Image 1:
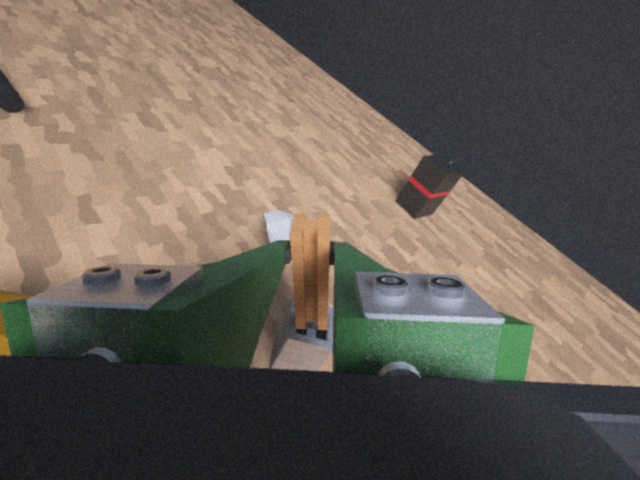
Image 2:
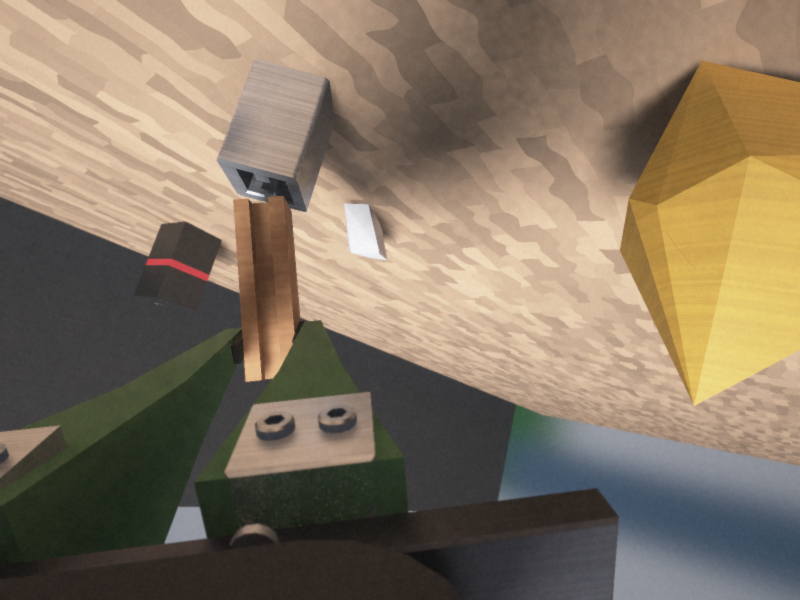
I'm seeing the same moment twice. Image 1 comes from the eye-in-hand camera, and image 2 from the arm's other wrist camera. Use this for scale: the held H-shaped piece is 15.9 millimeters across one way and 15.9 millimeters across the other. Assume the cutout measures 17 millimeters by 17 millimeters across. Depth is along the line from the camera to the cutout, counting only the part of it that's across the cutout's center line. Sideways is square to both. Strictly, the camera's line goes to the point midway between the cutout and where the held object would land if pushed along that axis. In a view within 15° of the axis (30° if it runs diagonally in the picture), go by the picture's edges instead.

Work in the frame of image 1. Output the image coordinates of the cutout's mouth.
(313, 322)
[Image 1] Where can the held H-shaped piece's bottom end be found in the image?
(312, 317)
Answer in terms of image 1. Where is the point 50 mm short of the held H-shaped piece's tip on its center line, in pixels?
(311, 238)
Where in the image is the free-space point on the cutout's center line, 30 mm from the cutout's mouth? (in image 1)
(333, 289)
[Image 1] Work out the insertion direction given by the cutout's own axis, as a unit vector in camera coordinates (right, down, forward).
[-0.33, 0.69, 0.64]
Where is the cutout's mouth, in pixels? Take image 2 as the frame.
(264, 187)
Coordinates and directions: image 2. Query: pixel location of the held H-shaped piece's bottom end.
(263, 205)
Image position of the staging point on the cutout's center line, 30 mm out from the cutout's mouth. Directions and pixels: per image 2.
(237, 267)
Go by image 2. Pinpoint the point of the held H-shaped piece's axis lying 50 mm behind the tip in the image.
(275, 353)
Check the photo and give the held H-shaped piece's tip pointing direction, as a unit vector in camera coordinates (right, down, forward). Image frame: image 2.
[-0.10, -0.99, 0.09]
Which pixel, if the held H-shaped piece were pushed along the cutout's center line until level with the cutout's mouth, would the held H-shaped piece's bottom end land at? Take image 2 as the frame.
(270, 186)
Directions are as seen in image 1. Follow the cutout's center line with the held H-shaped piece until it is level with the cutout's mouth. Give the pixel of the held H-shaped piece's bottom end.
(308, 324)
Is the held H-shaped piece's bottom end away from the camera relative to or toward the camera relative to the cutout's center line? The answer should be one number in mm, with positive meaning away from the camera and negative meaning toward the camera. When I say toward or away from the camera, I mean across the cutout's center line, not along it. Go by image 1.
-3.0
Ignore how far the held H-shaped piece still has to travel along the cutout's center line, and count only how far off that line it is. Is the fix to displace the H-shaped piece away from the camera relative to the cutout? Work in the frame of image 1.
Yes
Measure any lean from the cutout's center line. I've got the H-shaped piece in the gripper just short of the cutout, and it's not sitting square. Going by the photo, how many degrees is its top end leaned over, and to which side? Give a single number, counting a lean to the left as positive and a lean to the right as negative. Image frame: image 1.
21°
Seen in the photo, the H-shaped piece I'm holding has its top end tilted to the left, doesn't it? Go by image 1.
Yes
